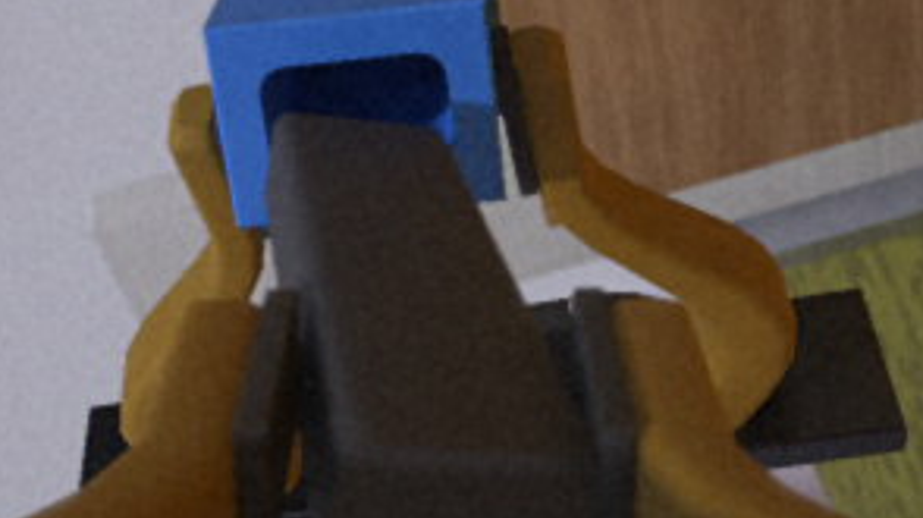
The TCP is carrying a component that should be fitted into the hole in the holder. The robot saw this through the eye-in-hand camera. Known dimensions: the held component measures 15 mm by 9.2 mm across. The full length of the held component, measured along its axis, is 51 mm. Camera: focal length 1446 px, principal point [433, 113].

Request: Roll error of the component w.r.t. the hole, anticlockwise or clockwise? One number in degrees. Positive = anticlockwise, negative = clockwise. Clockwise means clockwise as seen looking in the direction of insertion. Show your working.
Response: Across its leading end, its midline runs from [268, 161] to [439, 178]
Matched to the hole, that would run from [268, 184] to [440, 155]
So it's rolled about 16° clockwise
Answer: -16
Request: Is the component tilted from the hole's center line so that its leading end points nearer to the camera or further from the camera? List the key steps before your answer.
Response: Leading end at [355, 170]
30 mm back along its center line: [407, 336]
If it were straight, that would be at [333, 345]
The difference has a component of 14.5 px nearer to the camera
At about 13.13 px/mm, that's 14.5 / 13.13 = 1.1 mm
Its back end leans asin(1.1 / 30) = 2° that way, so its leading end points further from the camera
Answer: further
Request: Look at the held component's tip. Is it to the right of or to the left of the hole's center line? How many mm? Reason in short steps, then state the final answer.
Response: Leading end at [355, 170], hole at [357, 118]
Gap along the axis ≈ 7.8 mm
Pushed straight in, it lands at [359, 136]
Its miss has a component of 3.7 px to the right
Scale that way ≈ 10.98 px/mm
Offset = 3.7 / 10.98 = 0.3 mm
Answer: right, 0.3 mm
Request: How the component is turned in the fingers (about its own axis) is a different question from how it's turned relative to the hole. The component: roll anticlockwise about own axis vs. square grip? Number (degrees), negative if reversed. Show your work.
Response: Across its leading end, its midline runs from [268, 161] to [439, 178]
Square in the fingers, that would run from [267, 175] to [440, 164]
So it's rolled about 10° clockwise
Answer: -10
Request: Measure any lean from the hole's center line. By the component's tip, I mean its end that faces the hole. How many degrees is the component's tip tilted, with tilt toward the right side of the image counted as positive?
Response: -9°
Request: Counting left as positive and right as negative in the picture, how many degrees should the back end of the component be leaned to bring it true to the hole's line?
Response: 9°
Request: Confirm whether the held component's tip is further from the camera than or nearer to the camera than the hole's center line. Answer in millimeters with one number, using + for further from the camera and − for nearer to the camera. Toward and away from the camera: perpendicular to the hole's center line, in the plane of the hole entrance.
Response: 1.8
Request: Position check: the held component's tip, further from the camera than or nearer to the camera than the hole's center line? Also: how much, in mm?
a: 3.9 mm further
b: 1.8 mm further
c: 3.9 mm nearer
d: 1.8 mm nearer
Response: b
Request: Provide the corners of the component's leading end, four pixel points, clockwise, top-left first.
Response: [275, 111], [448, 128], [430, 226], [261, 211]
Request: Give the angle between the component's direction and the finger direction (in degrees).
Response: 10°
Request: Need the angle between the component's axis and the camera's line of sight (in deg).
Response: 23°
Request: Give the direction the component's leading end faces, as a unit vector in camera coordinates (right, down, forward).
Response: [-0.17, -0.33, 0.93]
